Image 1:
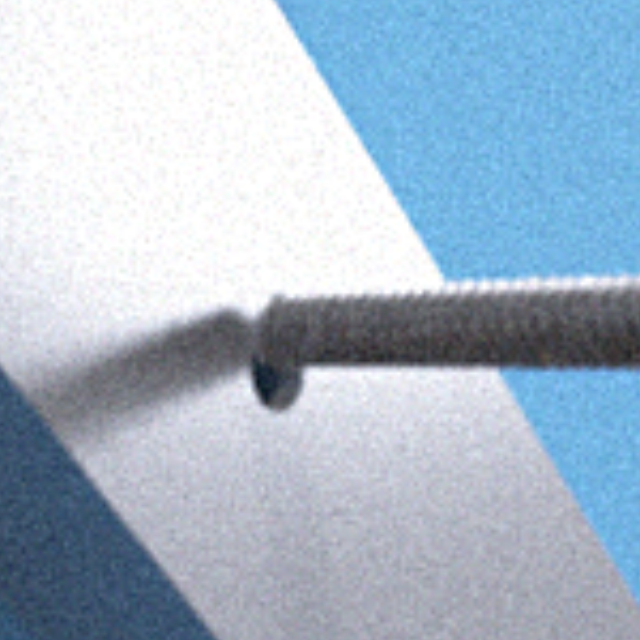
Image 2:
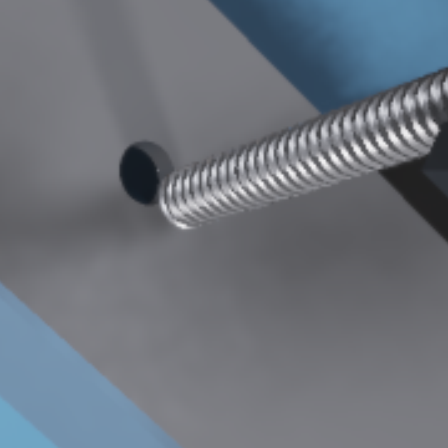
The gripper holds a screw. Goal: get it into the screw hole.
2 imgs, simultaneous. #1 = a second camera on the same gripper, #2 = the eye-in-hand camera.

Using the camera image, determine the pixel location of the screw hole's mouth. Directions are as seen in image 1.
[278, 371]
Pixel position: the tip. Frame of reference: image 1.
[277, 329]
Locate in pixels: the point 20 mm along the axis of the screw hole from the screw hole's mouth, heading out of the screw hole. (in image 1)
[502, 361]
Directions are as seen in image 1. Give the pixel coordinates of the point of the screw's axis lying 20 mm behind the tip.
[502, 326]
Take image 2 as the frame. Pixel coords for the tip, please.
[182, 199]
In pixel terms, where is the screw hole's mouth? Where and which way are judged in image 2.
[147, 173]
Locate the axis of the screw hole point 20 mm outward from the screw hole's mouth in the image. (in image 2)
[283, 128]
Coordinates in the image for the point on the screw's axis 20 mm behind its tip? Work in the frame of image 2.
[328, 149]
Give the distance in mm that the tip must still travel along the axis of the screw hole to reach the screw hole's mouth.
2 mm
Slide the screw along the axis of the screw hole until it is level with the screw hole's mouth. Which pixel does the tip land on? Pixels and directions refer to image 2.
[170, 203]
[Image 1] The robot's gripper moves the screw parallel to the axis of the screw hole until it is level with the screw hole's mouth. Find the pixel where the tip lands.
[257, 330]
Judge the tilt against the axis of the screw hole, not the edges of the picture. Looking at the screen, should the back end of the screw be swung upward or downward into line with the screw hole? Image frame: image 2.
downward
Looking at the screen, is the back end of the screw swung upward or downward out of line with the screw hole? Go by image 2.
upward
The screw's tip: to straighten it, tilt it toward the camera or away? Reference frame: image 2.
Away, by 2°.
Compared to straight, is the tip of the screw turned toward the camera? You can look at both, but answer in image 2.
Yes
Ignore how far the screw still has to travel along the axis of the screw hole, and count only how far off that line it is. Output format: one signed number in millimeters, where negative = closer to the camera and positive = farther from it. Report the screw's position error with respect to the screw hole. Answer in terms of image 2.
2
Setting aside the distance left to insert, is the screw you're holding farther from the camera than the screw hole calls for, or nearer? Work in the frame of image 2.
Farther
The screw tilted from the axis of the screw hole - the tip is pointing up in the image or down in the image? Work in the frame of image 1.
Up
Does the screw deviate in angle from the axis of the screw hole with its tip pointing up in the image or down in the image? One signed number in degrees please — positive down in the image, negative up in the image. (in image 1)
-2
